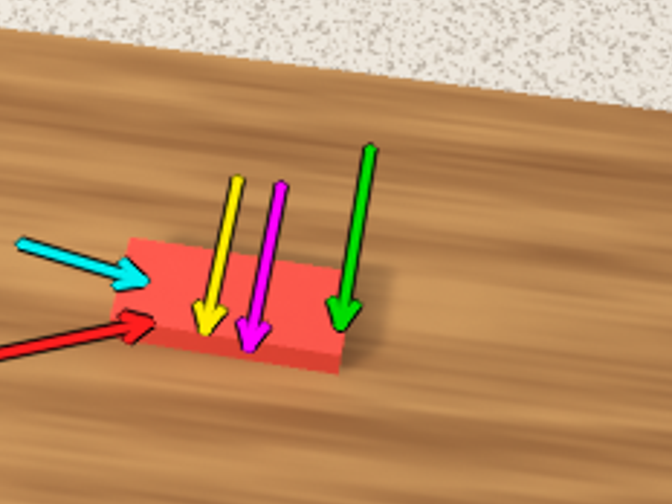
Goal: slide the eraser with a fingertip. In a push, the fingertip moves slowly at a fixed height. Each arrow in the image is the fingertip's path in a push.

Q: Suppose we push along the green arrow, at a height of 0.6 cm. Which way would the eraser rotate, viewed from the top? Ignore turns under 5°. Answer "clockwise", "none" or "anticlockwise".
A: clockwise
